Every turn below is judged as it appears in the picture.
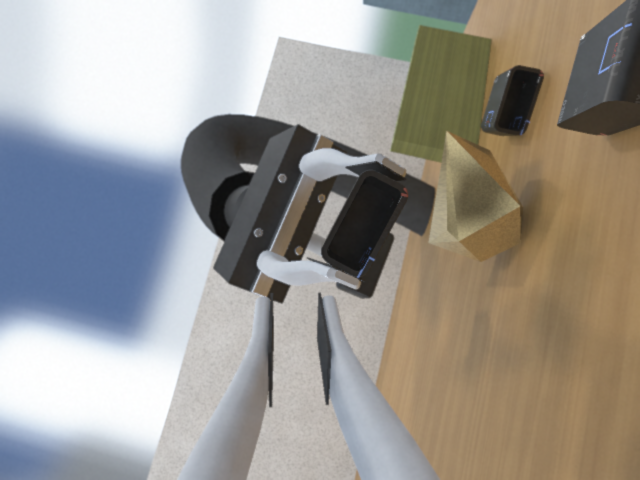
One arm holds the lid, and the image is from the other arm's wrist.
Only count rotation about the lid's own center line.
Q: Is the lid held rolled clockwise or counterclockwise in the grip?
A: clockwise
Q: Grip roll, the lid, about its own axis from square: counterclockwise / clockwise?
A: clockwise
